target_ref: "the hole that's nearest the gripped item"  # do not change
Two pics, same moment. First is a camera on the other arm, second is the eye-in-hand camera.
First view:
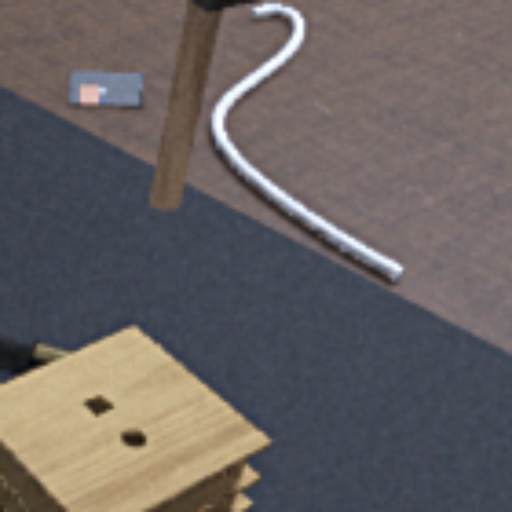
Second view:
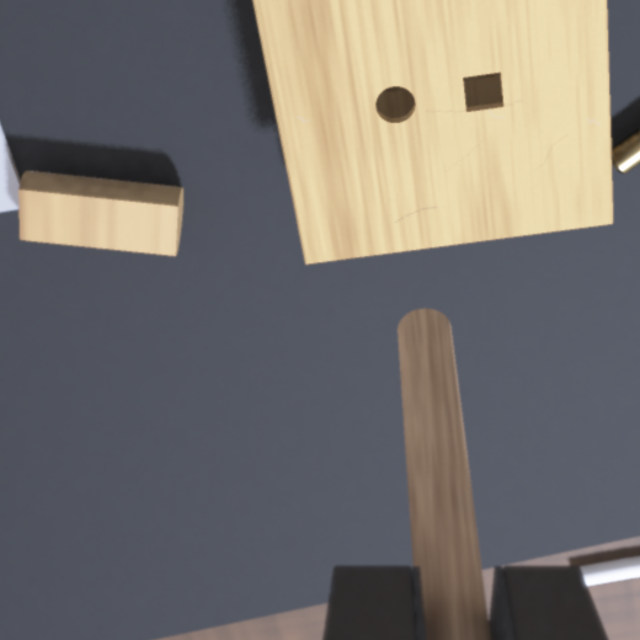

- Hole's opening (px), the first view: [133, 438]
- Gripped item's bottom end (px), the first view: [164, 202]
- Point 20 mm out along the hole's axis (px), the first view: [142, 385]
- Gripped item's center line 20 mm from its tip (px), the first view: [182, 114]
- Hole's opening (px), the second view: [395, 104]
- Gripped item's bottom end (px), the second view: [424, 329]
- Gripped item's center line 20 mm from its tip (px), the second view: [434, 438]
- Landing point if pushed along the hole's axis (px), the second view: [397, 97]
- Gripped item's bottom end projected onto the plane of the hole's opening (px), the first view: [128, 439]

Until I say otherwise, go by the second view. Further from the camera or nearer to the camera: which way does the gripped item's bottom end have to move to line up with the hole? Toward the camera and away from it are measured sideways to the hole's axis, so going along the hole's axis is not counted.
Further

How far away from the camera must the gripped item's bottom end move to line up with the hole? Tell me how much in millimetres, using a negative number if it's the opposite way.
1.3

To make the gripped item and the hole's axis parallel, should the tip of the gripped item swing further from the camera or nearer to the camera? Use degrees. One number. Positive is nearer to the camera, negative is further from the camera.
-3

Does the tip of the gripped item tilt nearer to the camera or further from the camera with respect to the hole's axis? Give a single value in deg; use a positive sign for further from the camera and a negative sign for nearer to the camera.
-3

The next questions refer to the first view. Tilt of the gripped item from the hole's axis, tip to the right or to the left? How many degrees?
Left, 3°

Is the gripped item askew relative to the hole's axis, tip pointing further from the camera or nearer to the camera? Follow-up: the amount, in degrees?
Nearer, 2°

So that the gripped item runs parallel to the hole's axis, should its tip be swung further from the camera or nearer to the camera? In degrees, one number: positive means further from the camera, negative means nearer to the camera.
2
